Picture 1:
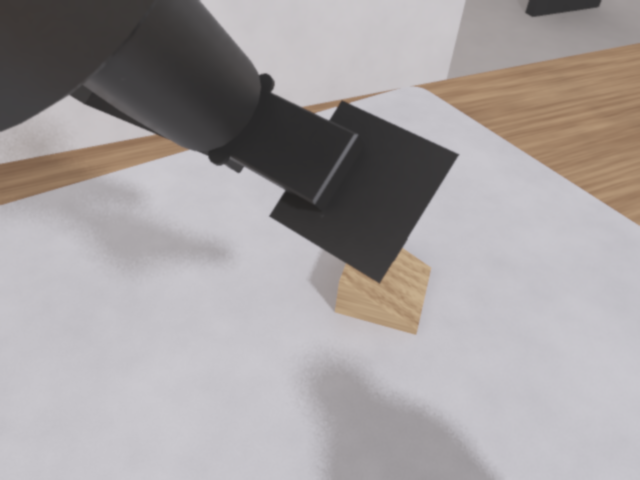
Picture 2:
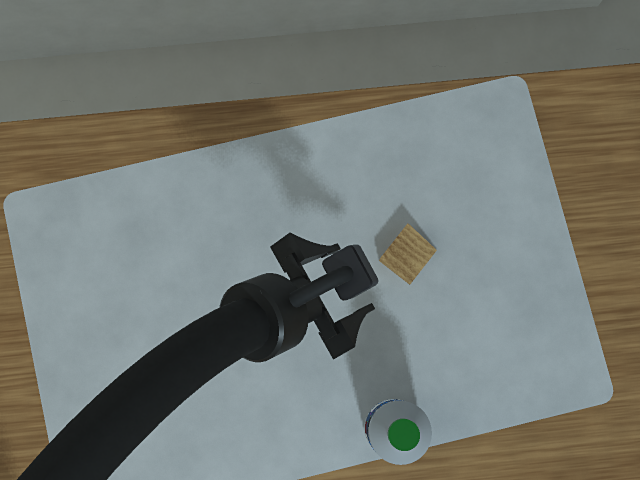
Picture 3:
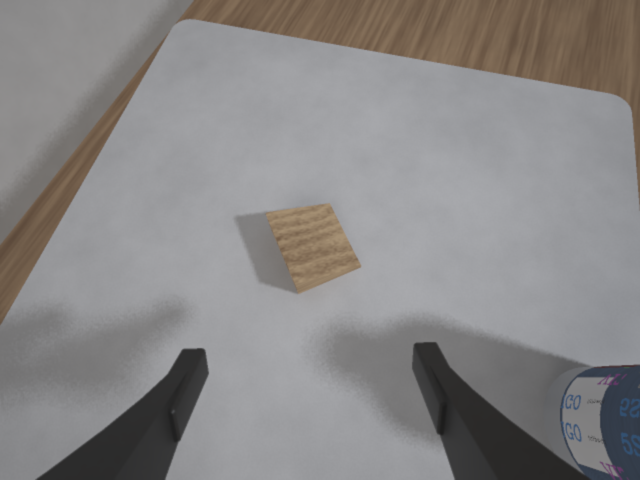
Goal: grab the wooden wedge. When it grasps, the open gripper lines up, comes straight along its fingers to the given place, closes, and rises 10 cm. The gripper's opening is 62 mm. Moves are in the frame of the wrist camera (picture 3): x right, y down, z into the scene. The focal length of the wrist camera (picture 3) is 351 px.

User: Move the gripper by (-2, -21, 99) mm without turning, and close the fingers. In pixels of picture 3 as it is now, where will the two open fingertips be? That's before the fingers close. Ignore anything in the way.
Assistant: (258, 267) and (364, 264)

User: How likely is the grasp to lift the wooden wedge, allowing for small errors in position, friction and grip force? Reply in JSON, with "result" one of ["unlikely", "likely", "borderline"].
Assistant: {"result": "unlikely"}
